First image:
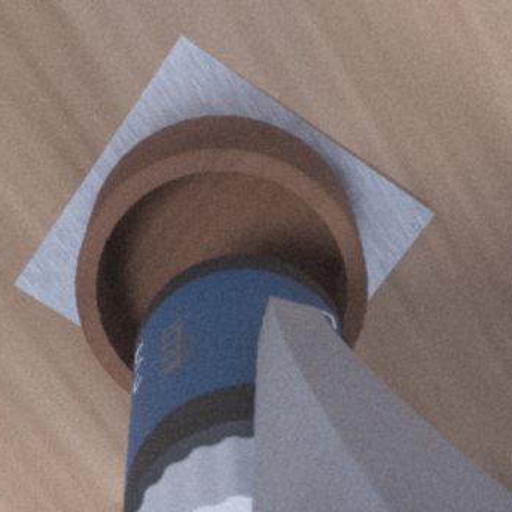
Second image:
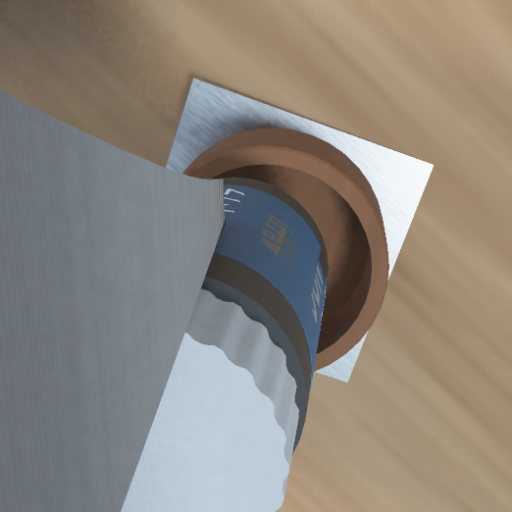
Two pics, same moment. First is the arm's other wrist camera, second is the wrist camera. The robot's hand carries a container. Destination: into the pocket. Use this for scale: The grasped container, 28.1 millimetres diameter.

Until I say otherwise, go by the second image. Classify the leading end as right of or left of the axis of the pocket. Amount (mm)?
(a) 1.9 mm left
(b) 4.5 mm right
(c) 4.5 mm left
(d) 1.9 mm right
c

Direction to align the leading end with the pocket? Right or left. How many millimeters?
4.5 mm right

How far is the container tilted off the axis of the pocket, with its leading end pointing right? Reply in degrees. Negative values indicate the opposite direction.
2

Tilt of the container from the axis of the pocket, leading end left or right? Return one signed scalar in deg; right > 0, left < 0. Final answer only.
2

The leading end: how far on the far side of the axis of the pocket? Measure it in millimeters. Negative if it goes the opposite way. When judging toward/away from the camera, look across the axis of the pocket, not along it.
-2.3

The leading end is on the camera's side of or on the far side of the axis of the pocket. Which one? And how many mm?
2.3 mm to the camera's side
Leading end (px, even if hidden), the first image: (241, 348)
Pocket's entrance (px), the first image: (222, 293)
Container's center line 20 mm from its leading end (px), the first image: (246, 412)
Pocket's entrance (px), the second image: (266, 268)
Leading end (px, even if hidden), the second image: (239, 263)
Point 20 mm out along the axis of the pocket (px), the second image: (257, 307)
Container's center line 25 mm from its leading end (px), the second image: (213, 316)
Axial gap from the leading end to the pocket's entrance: 9.2 mm
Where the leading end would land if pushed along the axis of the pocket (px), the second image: (244, 247)
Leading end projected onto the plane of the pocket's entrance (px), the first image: (240, 323)
